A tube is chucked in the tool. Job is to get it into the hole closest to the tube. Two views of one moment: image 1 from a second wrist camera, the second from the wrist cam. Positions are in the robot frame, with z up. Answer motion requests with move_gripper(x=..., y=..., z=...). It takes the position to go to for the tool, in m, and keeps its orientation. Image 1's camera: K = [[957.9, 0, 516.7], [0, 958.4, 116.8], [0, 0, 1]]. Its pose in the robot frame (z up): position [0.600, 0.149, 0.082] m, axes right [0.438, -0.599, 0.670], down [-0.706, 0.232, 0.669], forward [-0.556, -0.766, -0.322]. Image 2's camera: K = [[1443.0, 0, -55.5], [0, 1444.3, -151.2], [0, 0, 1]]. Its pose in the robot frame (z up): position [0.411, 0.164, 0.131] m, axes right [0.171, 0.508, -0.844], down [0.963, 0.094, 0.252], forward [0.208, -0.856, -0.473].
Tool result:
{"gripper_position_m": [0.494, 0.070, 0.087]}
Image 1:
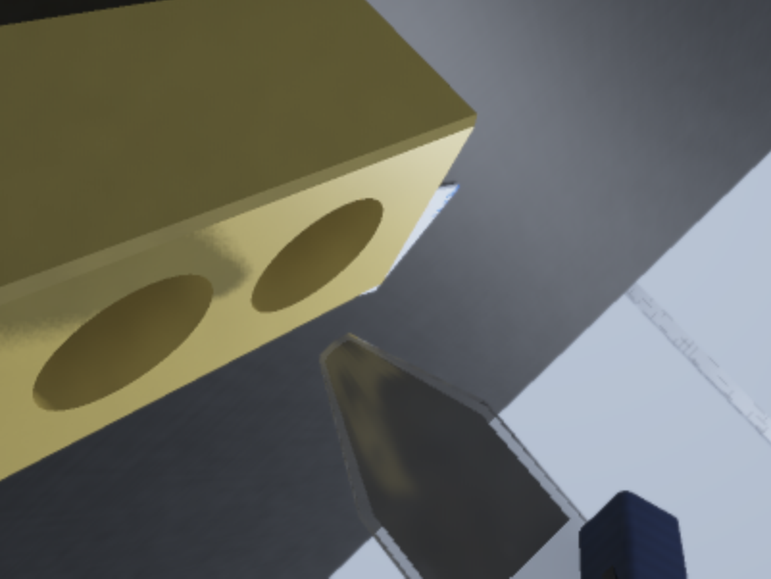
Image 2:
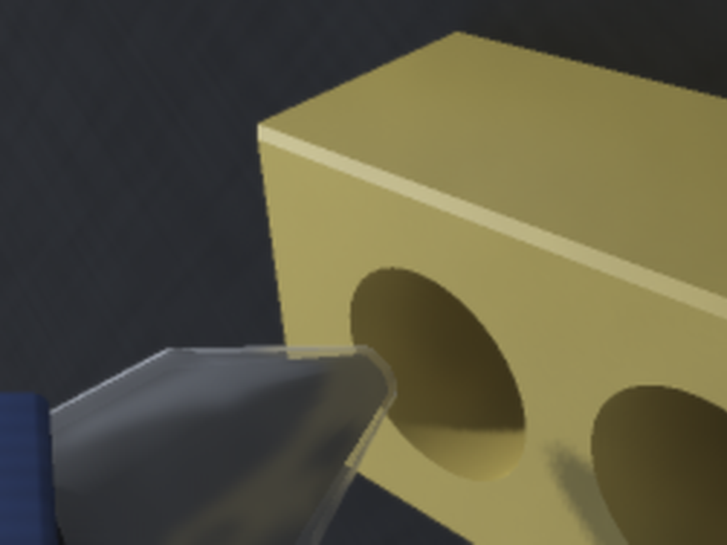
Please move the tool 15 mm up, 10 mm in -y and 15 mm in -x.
move_gripper(x=0.479, y=0.060, z=0.102)
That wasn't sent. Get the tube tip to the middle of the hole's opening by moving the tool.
move_gripper(x=0.500, y=0.067, z=0.077)
